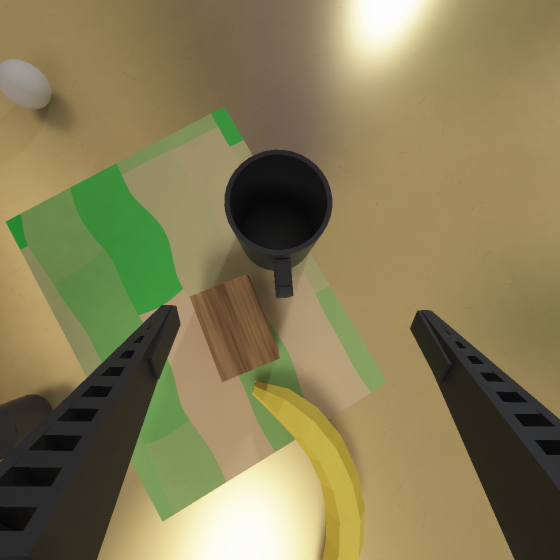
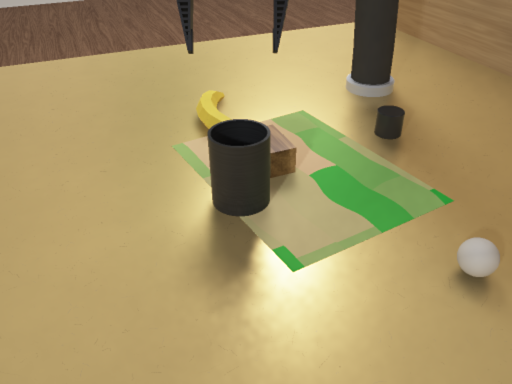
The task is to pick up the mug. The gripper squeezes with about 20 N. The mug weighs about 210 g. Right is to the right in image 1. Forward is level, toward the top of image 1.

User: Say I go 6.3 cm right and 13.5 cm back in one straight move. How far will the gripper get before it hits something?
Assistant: All the way
